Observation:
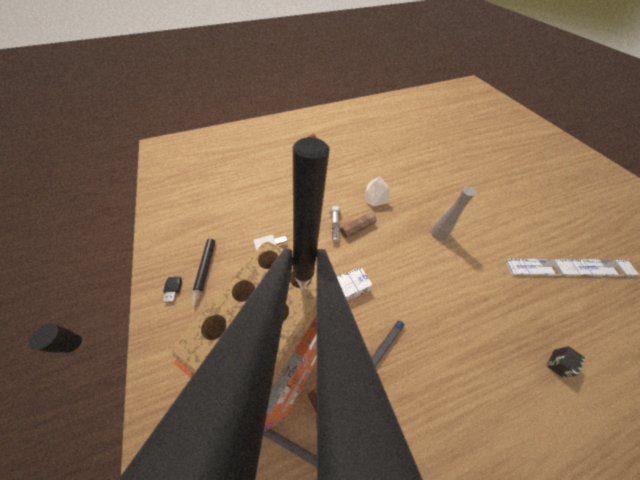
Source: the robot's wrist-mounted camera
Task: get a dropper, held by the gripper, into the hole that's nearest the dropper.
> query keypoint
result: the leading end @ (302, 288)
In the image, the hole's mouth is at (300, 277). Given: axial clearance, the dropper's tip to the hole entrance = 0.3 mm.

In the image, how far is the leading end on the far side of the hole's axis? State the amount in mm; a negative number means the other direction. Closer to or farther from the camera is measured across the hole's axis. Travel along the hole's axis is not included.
-7.3
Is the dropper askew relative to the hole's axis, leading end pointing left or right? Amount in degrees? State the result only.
4.9° left
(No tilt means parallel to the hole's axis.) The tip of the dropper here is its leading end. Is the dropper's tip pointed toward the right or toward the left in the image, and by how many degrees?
Toward the left, 4.9°
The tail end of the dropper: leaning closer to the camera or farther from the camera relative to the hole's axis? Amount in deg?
4.8° farther
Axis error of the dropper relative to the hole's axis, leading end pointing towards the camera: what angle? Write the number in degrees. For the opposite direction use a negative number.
4.8
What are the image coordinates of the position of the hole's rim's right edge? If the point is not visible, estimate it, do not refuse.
(311, 276)
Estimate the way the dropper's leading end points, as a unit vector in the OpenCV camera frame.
[-0.07, 0.63, 0.77]
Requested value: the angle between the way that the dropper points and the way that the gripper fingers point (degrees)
60.2
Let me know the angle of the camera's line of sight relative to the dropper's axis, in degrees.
28.4
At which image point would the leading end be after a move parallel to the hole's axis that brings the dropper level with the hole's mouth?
(302, 288)
